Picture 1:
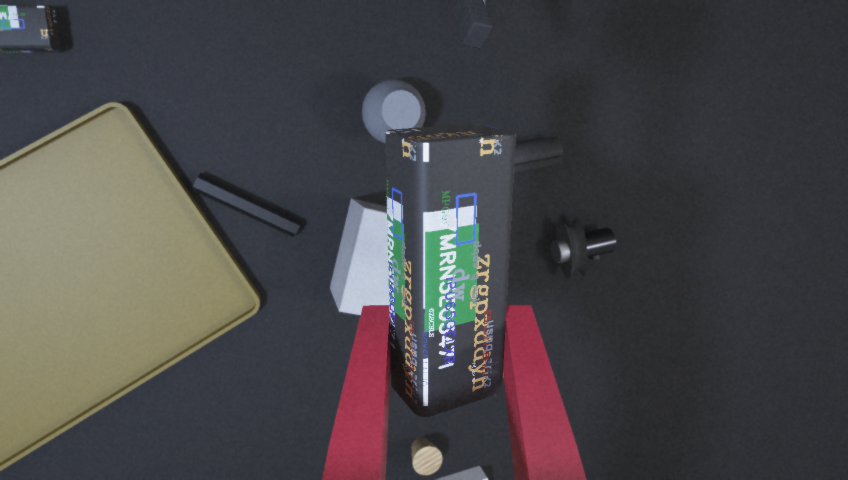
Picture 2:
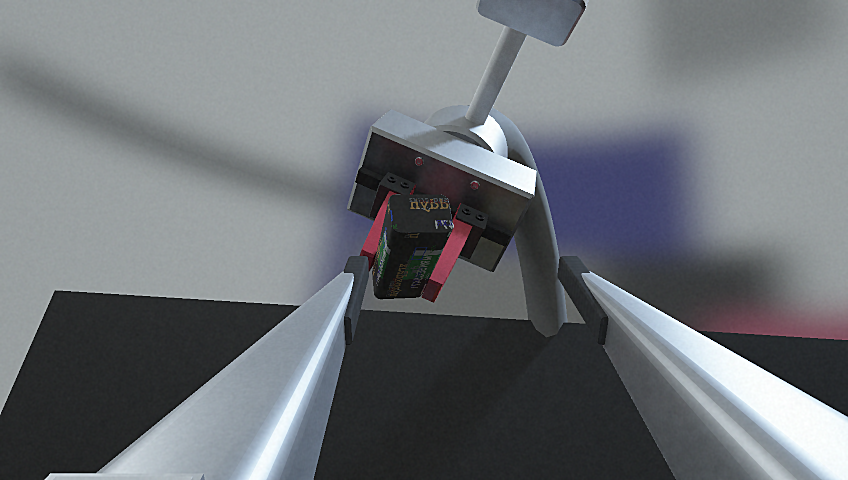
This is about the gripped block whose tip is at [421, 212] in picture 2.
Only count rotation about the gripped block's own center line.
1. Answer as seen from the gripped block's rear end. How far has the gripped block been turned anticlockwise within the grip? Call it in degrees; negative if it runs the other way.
-28.3
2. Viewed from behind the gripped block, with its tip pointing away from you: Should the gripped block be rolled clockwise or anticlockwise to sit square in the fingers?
anticlockwise
